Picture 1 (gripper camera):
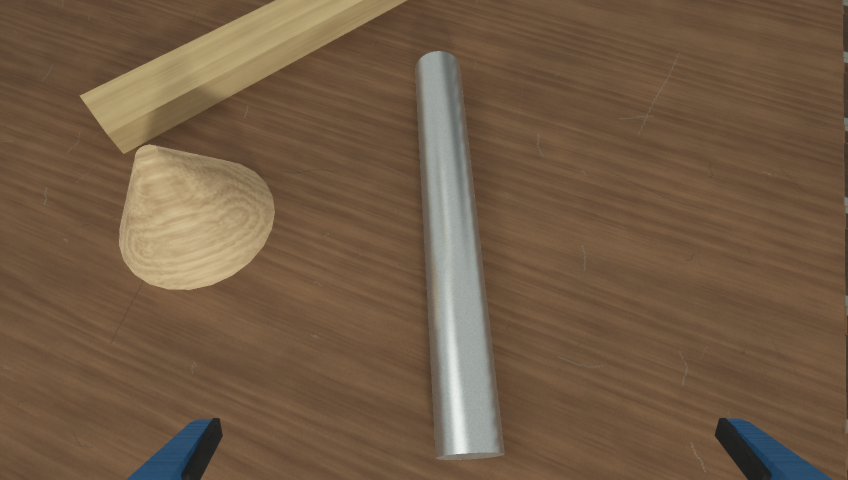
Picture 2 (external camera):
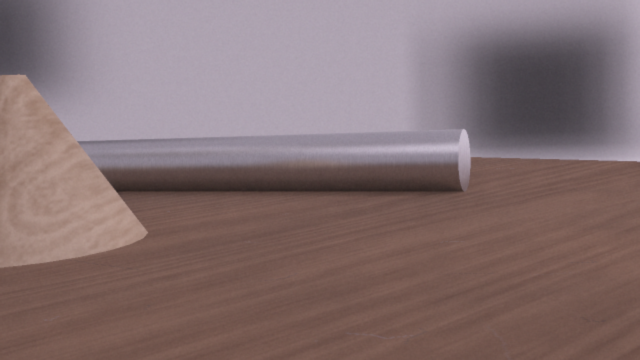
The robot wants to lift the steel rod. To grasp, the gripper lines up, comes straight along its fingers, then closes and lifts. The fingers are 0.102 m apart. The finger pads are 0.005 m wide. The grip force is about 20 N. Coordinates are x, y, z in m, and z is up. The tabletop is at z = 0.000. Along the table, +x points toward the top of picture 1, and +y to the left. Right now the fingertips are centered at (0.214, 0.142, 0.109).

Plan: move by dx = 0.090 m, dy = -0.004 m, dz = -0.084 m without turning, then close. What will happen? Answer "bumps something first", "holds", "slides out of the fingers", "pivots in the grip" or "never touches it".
slides out of the fingers

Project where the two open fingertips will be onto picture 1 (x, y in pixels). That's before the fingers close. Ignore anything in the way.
(337, 239) and (567, 240)

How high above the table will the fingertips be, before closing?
0.024 m

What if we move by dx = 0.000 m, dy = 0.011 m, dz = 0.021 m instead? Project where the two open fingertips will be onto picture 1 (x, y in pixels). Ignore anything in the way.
(114, 408) and (716, 407)
